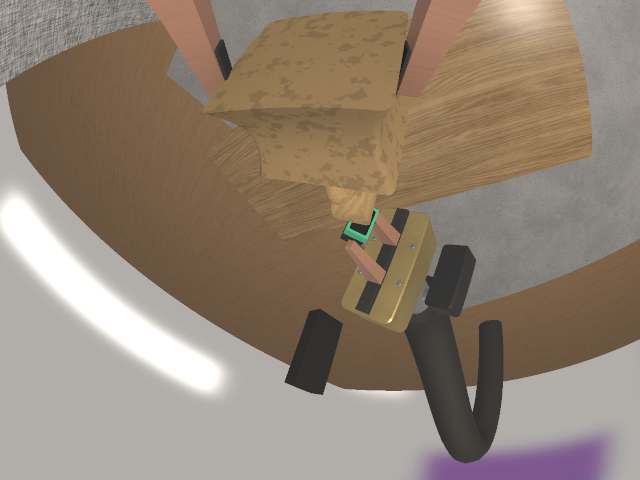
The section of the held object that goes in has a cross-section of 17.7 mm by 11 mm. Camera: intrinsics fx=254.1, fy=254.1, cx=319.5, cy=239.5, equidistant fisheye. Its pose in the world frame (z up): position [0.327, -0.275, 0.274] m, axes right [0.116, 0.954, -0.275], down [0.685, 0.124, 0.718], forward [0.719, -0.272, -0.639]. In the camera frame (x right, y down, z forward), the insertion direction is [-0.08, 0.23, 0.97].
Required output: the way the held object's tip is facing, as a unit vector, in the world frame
[0.89, 0.03, -0.45]
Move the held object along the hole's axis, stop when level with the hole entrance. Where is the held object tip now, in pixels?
(357, 218)
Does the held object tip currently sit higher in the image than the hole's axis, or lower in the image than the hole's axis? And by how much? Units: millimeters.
Higher, 0.6 mm
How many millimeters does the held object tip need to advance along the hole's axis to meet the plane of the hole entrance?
12.2 mm
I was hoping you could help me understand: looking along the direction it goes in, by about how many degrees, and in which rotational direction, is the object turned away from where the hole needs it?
8.8° counterclockwise
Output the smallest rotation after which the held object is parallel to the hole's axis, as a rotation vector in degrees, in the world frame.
[-9, 0, -17]
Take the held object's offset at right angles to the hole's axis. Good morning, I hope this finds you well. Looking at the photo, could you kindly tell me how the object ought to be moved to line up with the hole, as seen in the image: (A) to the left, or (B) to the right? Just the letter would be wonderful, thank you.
B
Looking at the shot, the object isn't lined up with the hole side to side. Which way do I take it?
Right
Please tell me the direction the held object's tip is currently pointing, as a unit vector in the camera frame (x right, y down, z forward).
[0.26, 0.29, 0.92]
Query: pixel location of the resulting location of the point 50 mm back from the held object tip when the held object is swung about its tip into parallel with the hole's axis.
(390, 171)
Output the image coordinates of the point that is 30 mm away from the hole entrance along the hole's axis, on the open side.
(376, 202)
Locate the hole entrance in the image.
(363, 219)
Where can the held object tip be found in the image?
(362, 212)
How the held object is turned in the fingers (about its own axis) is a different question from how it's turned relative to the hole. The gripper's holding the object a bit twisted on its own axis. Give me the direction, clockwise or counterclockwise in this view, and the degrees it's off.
Clockwise, 15.9°
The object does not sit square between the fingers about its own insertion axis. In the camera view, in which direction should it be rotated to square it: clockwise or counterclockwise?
Counterclockwise
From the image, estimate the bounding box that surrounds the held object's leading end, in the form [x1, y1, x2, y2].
[352, 200, 372, 224]
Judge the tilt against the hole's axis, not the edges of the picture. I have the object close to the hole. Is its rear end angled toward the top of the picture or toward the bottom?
Top
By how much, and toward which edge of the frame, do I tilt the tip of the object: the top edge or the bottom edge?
3.8° toward the top edge
